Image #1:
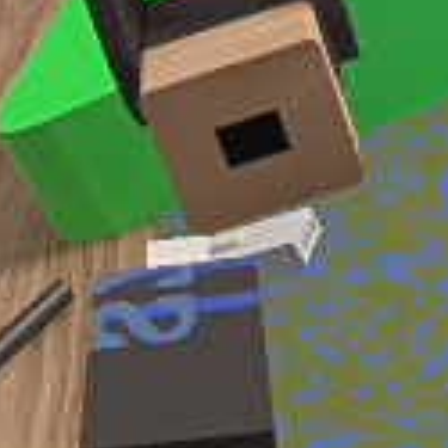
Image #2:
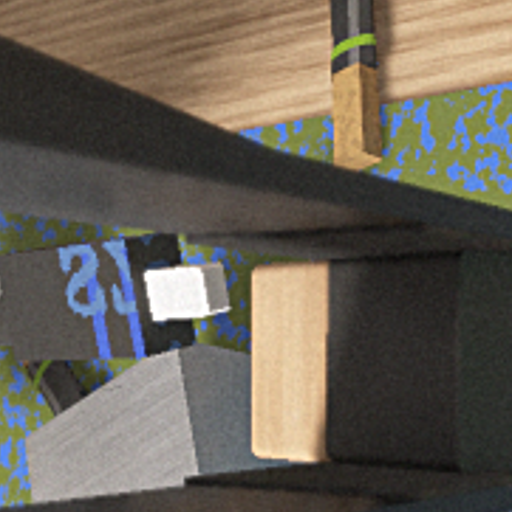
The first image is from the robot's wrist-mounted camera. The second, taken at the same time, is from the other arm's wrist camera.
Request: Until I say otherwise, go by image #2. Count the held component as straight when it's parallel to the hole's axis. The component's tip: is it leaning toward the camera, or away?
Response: away

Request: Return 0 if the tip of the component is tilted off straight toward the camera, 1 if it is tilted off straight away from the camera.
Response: 1

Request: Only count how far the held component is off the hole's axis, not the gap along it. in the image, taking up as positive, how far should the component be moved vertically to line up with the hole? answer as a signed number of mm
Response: -7 mm

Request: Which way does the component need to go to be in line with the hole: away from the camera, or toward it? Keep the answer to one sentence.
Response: It needs to go toward the camera.

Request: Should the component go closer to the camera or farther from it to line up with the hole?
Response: Closer
